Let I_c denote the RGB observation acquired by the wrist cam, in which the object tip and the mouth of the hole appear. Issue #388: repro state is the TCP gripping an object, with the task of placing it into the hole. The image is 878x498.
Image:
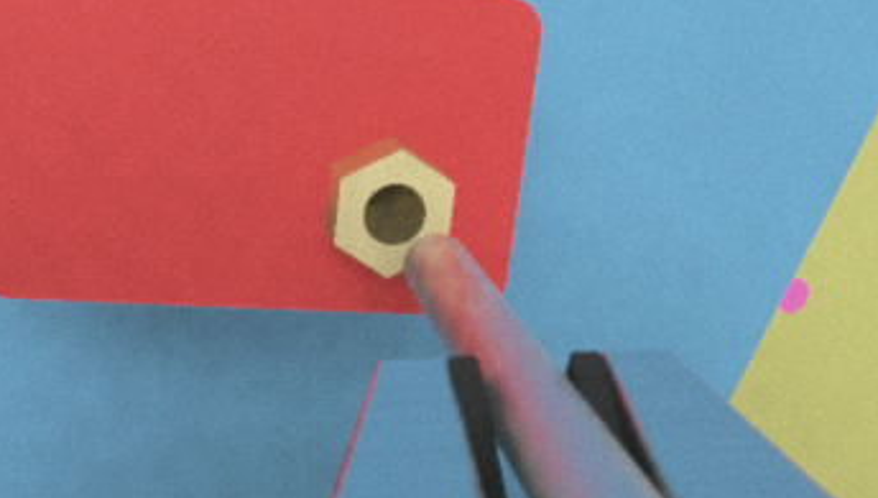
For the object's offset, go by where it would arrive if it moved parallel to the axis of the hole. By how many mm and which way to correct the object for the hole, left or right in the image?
1.7 mm left
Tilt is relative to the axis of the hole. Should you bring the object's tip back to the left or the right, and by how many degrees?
The left, 5°
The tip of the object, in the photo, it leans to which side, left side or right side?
right
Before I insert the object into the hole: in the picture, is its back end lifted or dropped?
Lifted
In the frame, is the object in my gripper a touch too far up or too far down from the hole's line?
down
